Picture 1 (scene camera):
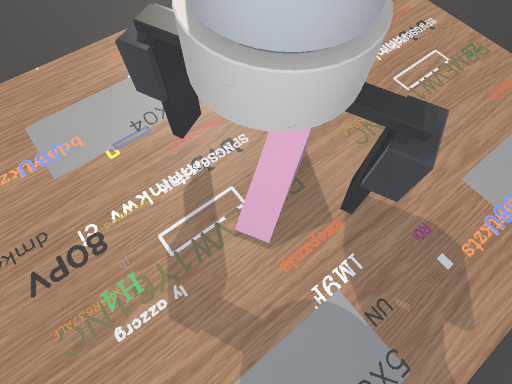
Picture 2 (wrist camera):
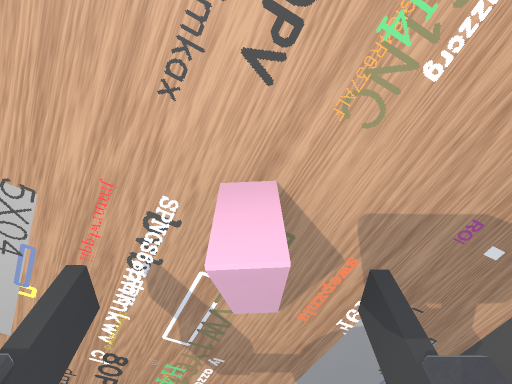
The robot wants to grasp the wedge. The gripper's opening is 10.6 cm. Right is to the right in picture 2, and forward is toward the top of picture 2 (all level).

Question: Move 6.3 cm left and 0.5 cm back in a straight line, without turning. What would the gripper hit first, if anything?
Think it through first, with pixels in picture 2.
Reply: Path of the gripper's tip: (230, 288) to (73, 298)
Height above the table: 2.5 cm to 2.5 cm
After 3.4 cm, a finger hits the wedge at (280, 296).
Answer: The wedge
